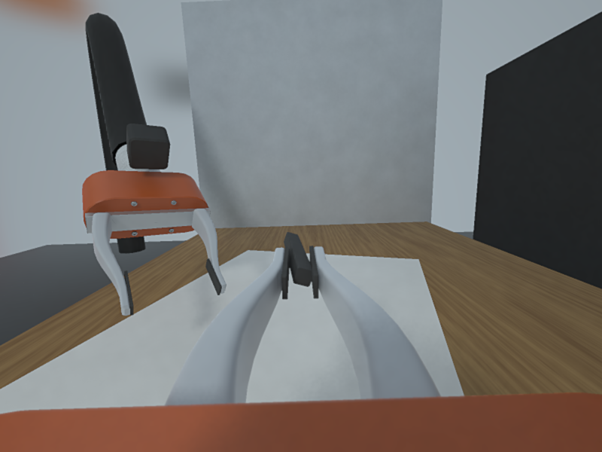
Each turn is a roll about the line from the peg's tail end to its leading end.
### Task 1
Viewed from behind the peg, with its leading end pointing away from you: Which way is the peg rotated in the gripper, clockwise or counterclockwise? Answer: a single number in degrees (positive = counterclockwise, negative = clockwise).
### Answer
-20
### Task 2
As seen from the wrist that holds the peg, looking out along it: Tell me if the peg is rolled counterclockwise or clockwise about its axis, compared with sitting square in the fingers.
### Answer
Clockwise
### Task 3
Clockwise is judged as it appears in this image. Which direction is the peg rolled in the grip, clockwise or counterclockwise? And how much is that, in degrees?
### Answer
Clockwise, 20 degrees
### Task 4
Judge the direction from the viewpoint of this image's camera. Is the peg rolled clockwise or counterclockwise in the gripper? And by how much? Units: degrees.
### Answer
Clockwise, 20 degrees
